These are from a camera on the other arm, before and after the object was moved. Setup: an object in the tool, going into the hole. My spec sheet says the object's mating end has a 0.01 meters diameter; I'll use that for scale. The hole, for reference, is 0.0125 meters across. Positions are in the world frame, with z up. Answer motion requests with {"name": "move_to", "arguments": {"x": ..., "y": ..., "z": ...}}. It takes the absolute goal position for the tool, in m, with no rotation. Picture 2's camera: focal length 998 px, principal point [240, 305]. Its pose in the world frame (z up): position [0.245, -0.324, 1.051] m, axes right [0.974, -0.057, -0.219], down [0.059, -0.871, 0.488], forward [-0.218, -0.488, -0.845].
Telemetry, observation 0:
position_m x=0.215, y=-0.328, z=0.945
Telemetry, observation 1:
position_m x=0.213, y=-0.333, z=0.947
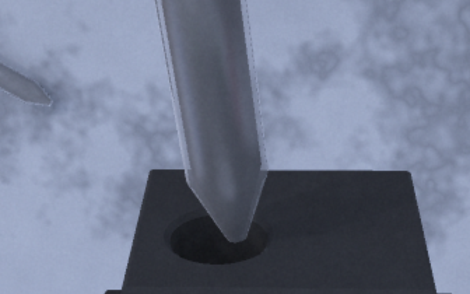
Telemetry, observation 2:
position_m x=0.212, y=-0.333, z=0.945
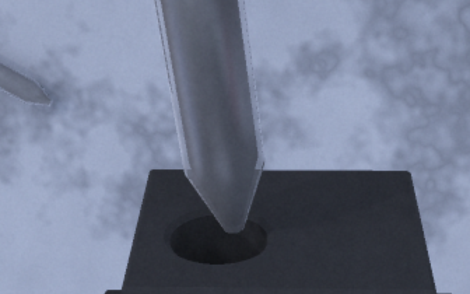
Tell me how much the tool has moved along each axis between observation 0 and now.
x=-0.003, y=-0.005, z=0.000
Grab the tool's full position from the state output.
x=0.212, y=-0.333, z=0.945
